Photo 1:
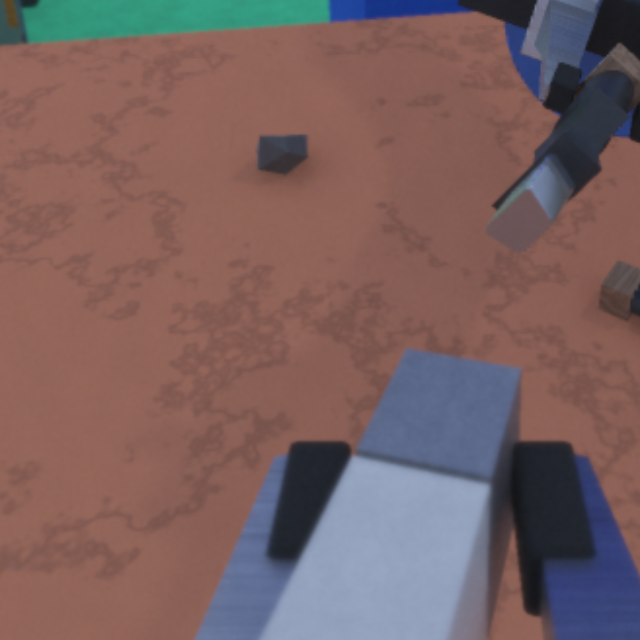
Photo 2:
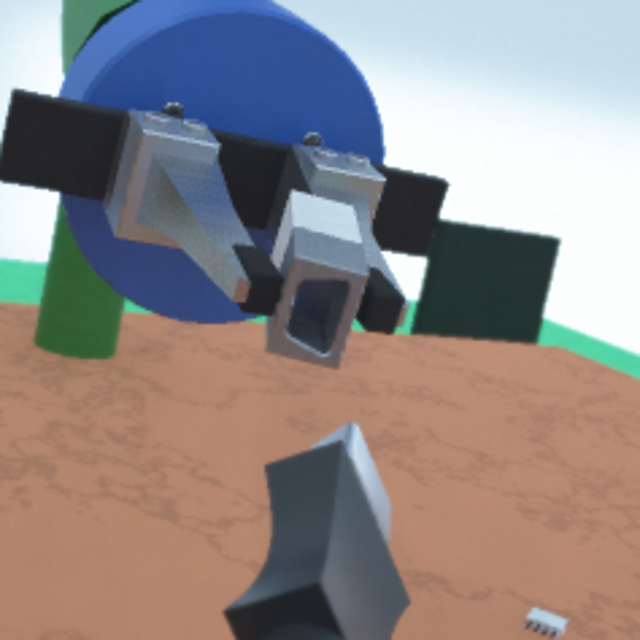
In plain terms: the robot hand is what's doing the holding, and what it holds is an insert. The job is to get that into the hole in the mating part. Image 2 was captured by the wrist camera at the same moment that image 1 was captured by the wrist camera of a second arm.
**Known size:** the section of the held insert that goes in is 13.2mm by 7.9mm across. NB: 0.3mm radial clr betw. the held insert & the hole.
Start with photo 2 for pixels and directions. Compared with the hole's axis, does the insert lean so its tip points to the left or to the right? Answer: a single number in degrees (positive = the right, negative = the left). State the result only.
7

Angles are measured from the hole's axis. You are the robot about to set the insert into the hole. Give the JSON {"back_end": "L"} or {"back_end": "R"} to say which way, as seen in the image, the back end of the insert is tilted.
{"back_end": "L"}

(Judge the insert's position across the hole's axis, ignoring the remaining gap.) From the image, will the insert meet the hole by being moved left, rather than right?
Yes

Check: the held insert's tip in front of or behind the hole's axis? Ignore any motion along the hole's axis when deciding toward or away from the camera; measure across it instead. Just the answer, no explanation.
behind

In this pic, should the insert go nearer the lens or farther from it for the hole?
Nearer

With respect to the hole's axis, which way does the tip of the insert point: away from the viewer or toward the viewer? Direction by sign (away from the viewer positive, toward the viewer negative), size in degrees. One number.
3

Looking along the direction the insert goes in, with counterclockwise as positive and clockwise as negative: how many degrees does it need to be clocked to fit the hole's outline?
-38°

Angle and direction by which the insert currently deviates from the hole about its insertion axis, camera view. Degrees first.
38° counterclockwise

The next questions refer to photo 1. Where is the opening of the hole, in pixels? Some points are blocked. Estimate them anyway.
(463, 426)

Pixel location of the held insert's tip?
(520, 224)

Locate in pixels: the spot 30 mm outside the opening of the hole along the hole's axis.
(511, 288)

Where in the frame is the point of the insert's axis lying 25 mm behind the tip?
(557, 169)

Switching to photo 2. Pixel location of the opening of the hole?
(316, 314)

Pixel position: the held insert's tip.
(346, 472)

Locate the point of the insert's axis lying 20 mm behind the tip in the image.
(335, 554)

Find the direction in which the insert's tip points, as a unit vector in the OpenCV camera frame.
[0.12, -0.27, 0.95]

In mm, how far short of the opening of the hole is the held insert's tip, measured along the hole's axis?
52.1 mm

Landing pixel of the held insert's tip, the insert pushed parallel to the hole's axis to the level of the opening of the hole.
(328, 322)

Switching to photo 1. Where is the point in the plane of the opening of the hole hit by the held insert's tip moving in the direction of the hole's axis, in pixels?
(443, 430)

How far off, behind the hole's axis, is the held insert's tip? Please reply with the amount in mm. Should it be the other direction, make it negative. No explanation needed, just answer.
1.6

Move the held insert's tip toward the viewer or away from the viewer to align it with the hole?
toward
